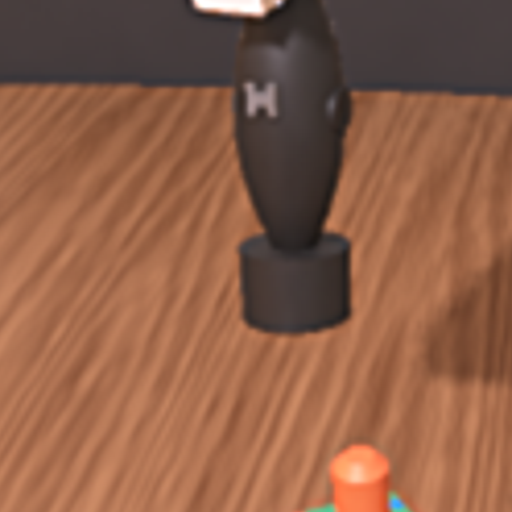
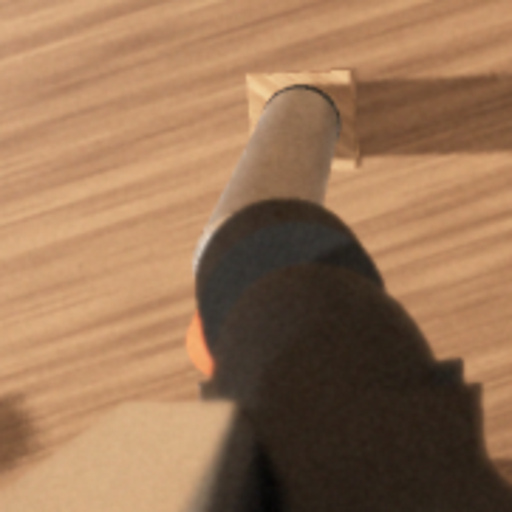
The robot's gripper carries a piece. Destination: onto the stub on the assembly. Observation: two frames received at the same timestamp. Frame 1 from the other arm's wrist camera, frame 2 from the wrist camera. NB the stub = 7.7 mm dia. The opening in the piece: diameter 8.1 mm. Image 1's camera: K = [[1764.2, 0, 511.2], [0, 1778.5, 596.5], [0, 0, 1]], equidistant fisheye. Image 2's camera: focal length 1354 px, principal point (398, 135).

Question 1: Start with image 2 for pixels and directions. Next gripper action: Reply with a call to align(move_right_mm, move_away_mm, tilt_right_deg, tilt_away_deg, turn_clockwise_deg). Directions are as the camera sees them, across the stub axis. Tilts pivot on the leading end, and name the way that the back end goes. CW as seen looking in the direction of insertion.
align(-3.4, 13.8, -9, 7, 0)
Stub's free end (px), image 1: (359, 455)
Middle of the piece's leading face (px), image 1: (297, 316)
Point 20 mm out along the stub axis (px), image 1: (351, 327)
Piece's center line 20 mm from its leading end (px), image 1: (291, 174)
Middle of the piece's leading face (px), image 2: (282, 281)
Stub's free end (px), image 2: (222, 349)
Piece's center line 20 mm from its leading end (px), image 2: (309, 351)
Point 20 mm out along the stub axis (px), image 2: (192, 435)
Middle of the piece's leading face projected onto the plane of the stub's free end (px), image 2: (295, 232)
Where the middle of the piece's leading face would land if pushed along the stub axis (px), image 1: (304, 409)
